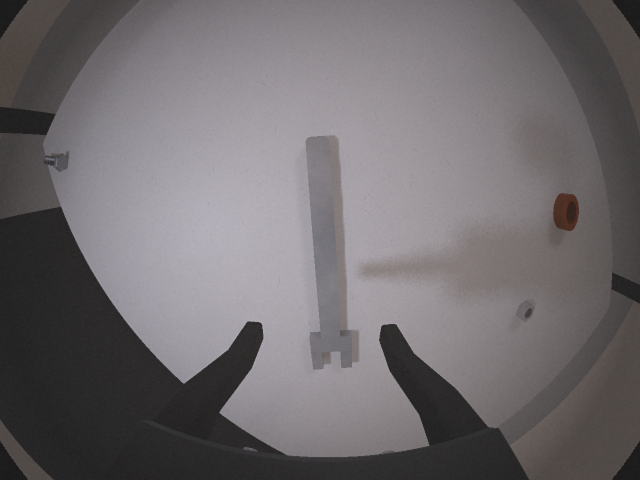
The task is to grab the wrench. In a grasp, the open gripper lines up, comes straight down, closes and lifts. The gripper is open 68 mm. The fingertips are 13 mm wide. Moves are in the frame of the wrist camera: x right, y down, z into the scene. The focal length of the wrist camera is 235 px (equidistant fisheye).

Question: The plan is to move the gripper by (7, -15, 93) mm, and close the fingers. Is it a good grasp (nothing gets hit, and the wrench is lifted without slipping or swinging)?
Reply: Yes.

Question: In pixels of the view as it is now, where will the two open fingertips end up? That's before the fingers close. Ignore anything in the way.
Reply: (292, 279) and (364, 281)
